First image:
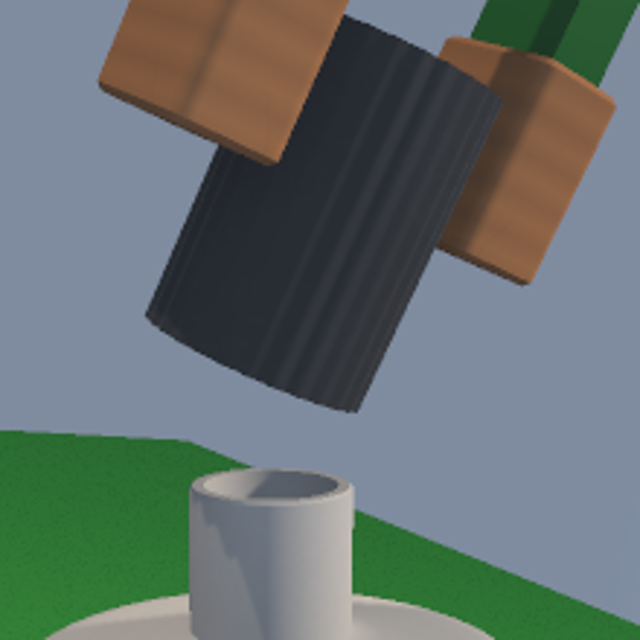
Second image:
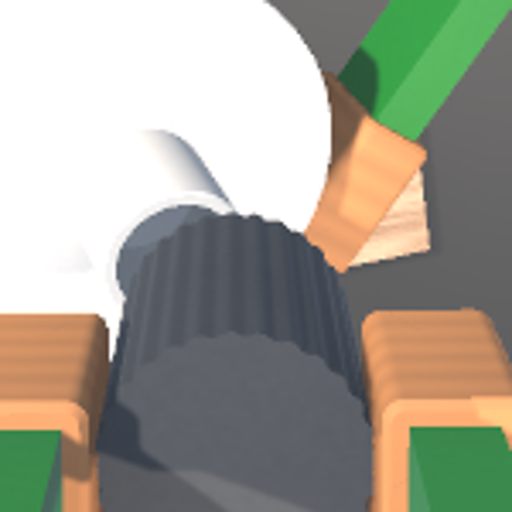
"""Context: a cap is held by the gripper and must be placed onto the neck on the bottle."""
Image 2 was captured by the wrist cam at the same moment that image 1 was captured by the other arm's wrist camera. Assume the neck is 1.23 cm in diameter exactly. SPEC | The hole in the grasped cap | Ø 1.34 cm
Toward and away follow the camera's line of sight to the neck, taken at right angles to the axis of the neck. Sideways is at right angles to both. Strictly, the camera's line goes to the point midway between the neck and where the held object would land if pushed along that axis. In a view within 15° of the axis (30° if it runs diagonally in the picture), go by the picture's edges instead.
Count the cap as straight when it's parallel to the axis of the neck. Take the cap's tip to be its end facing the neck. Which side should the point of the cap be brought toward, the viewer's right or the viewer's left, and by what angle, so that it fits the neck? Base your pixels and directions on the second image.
The viewer's left, 11°

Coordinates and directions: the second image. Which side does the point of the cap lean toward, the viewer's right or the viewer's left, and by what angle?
The viewer's right, 11°

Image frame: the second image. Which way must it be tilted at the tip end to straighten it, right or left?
left

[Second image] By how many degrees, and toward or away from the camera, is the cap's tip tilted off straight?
22 degrees, away from the camera.

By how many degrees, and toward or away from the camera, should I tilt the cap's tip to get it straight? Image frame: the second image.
22 degrees, toward the camera.

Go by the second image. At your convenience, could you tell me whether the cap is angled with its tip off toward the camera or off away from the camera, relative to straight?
Away

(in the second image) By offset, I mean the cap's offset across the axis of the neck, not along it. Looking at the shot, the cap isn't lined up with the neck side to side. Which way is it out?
Right

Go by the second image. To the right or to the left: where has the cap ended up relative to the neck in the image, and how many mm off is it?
To the right, 1.4 mm

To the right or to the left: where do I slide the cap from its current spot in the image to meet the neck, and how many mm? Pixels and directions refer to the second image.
To the left, 1.4 mm

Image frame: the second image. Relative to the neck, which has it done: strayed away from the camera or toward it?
away

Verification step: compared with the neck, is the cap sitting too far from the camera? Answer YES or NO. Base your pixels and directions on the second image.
YES

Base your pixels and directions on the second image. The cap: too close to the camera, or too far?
Too far
